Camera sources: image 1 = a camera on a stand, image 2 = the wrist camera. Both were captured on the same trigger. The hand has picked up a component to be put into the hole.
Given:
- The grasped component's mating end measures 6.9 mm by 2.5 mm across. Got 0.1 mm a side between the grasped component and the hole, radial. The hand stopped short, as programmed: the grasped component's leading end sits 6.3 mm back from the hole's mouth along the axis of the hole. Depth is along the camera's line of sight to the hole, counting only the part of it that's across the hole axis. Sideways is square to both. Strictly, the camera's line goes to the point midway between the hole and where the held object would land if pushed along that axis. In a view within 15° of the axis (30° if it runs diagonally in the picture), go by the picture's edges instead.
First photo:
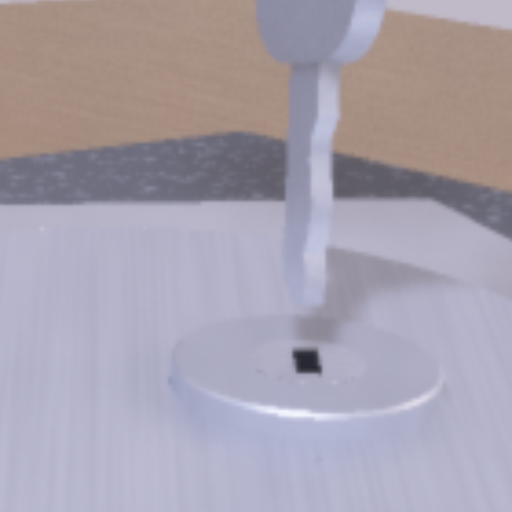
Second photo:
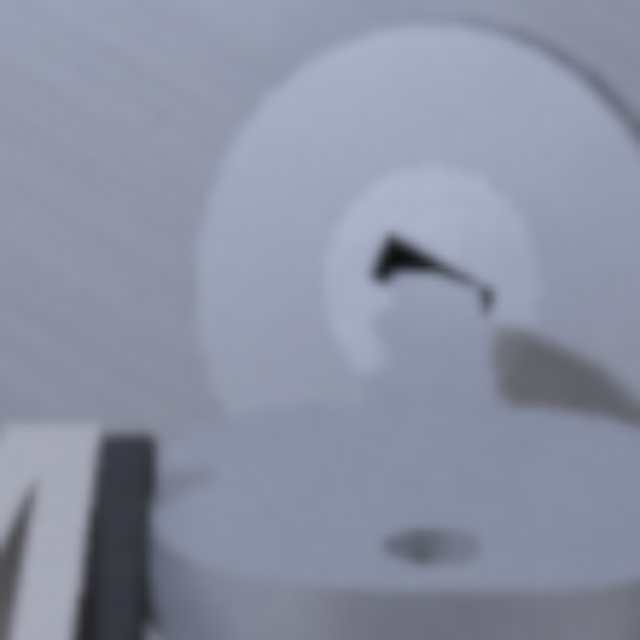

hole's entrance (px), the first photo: (307, 361)
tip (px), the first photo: (307, 305)
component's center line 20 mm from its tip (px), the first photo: (314, 119)
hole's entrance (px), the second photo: (431, 284)
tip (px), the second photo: (414, 296)
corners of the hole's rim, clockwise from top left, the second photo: (388, 230), (496, 292), (475, 339), (367, 276)
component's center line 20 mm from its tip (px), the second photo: (422, 406)
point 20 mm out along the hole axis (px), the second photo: (333, 330)
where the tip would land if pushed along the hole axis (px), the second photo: (442, 283)
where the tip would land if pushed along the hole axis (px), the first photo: (303, 359)

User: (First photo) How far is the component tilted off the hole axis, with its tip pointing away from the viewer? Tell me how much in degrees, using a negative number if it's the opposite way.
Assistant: -17

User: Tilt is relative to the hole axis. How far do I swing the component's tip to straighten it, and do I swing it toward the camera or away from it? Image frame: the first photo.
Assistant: 17°, away from the camera

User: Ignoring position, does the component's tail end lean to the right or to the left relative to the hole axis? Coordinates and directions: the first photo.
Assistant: left

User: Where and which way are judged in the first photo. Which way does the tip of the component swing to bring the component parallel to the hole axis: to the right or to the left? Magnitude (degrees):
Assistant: 2 degrees left

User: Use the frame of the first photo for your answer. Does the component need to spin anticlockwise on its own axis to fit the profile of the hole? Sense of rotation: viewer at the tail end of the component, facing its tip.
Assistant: no

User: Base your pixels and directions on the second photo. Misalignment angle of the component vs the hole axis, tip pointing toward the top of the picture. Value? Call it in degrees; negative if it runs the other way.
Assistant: 13

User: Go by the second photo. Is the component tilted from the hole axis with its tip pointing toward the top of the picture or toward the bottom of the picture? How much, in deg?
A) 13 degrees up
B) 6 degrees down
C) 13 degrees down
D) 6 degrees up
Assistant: A
